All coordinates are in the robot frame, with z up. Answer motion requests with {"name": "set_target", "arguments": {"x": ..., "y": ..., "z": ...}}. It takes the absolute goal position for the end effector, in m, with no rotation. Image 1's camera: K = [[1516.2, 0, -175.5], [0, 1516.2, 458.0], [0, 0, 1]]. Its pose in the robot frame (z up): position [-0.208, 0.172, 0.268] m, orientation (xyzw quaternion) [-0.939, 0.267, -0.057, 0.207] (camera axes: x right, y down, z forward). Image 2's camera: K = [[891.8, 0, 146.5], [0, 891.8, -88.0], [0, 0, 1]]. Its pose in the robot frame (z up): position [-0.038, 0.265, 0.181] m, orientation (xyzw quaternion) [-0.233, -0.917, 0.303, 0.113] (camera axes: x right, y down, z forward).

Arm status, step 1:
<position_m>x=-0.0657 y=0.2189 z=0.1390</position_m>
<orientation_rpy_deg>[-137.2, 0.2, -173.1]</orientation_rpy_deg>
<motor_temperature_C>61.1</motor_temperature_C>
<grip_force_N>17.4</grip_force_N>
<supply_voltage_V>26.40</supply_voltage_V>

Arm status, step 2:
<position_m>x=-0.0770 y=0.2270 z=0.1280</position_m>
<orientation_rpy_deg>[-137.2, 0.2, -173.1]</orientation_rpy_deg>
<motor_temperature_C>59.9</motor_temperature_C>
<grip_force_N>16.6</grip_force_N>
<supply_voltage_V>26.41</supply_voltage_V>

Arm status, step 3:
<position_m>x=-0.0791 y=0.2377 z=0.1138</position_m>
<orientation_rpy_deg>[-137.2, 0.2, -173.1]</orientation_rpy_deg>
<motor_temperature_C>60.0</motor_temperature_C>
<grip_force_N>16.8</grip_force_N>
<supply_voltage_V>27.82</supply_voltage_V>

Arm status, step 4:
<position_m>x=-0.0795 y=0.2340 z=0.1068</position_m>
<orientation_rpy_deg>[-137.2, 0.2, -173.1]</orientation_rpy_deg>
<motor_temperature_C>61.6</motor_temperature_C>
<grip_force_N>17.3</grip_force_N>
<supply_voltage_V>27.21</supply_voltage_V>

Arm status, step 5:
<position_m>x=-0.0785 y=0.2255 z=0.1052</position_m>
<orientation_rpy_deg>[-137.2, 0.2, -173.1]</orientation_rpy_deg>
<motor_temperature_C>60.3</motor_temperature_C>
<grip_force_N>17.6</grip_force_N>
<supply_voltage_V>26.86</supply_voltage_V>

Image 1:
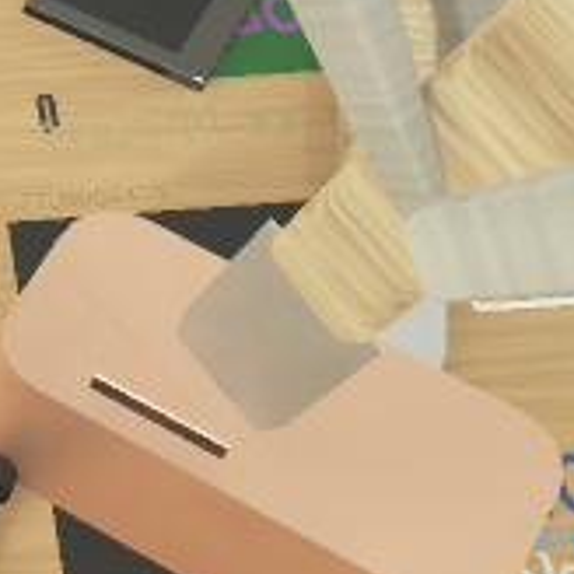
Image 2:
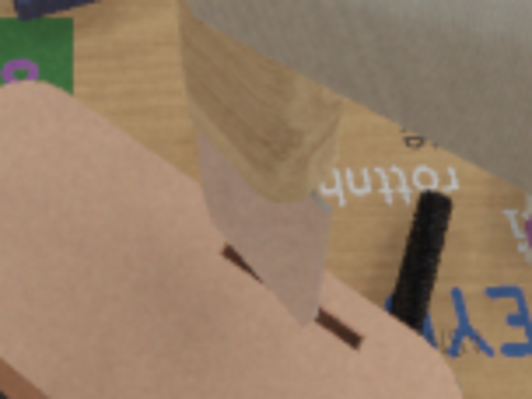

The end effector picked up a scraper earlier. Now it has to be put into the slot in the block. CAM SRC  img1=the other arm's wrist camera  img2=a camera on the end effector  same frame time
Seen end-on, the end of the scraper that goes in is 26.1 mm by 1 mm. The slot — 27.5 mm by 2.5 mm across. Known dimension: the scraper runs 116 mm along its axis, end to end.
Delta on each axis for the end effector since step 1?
x=-0.0128 y=0.0066 z=-0.0338

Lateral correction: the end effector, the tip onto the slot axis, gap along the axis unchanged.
{"name": "set_target", "arguments": {"x": -0.0855, "y": 0.2295, "z": 0.1052}}
